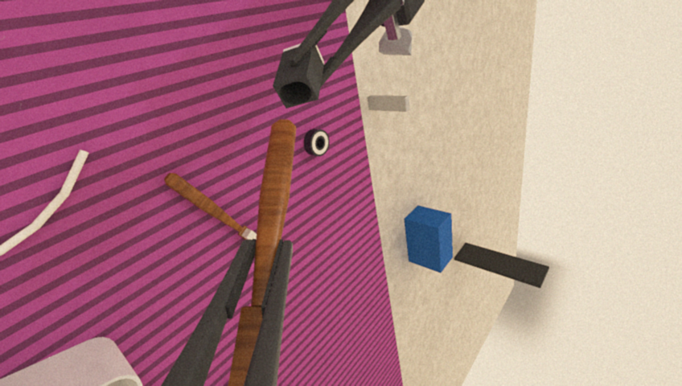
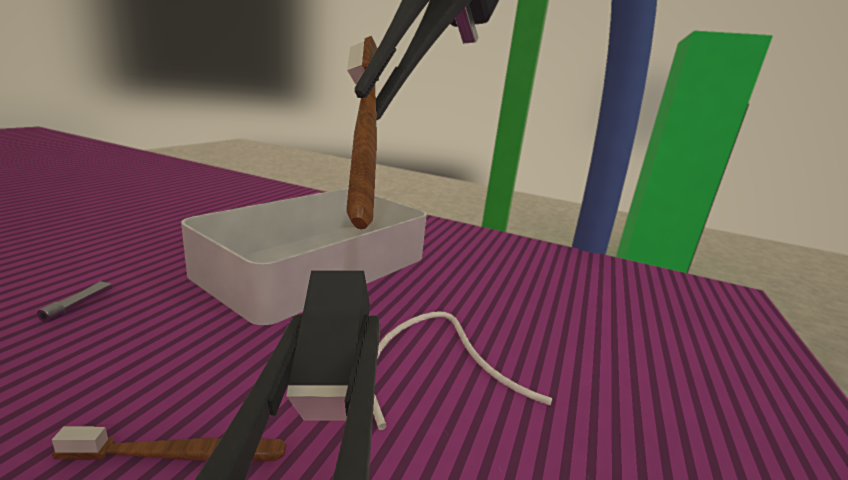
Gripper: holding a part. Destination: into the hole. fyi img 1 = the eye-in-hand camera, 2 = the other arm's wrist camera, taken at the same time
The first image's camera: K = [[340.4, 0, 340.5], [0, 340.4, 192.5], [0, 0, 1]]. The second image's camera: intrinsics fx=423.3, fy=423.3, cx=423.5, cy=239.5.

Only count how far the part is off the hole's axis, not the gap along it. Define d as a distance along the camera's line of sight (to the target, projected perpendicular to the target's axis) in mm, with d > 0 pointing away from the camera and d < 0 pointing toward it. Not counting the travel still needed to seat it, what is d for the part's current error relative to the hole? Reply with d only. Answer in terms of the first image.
-2.0

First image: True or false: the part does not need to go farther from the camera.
False

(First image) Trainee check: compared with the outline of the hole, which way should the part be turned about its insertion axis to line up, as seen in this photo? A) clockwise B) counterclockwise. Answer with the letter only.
B

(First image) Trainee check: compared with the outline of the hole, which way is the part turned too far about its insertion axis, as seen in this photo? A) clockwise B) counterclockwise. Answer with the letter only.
A

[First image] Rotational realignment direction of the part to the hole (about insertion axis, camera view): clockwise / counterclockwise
counterclockwise

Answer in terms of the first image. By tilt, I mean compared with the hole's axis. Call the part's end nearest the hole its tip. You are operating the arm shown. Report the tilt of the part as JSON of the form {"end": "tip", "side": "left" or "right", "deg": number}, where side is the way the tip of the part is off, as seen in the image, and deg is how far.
{"end": "tip", "side": "left", "deg": 4}

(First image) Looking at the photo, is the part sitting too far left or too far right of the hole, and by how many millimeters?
Too far left, 2.1 mm

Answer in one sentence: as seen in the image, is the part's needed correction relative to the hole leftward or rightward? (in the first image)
Its needed correction is rightward.

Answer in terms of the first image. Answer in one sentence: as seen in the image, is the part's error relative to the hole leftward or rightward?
Its error is leftward.
